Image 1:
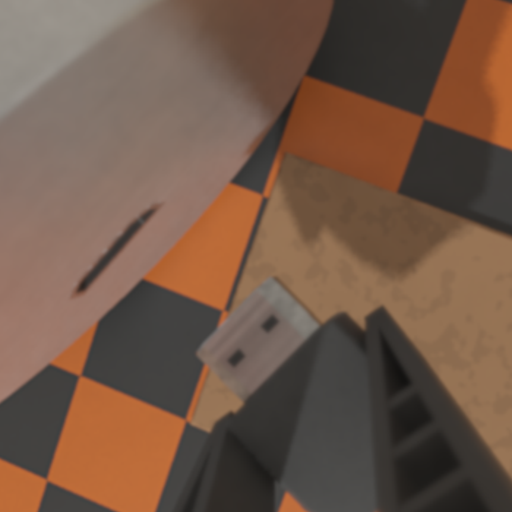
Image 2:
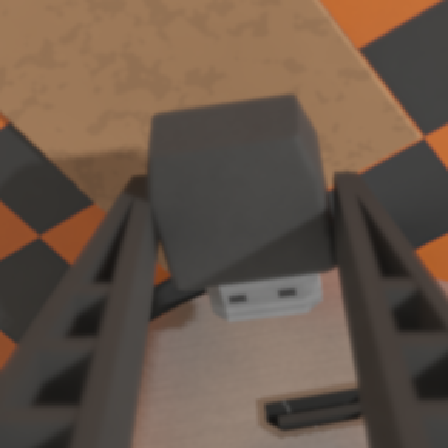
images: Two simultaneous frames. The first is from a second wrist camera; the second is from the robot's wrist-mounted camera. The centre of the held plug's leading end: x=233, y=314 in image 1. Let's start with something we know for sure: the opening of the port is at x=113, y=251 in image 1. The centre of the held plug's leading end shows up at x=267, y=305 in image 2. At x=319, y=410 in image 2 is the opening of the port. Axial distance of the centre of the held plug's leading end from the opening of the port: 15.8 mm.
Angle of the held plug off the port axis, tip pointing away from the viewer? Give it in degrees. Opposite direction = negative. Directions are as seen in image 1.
0

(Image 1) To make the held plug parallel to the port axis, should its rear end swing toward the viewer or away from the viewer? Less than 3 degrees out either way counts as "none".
none

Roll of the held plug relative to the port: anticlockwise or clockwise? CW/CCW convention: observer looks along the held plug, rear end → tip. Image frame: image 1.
clockwise

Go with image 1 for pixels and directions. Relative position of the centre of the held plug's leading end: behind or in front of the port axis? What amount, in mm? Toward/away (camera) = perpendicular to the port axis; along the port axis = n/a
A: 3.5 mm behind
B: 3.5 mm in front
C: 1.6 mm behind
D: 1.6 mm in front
A

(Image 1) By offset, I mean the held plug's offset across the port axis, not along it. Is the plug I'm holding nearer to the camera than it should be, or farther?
It's farther than it should be.

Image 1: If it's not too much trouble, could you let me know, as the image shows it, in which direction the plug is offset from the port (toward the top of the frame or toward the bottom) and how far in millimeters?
Toward the top of the frame, 5.0 mm

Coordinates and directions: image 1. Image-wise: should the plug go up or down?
Down
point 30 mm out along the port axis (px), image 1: x=285, y=423
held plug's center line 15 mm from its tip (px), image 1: x=316, y=399
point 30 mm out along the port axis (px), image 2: x=279, y=247
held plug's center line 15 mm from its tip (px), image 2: x=246, y=220
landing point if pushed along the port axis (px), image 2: x=289, y=384
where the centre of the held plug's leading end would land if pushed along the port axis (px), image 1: x=145, y=228
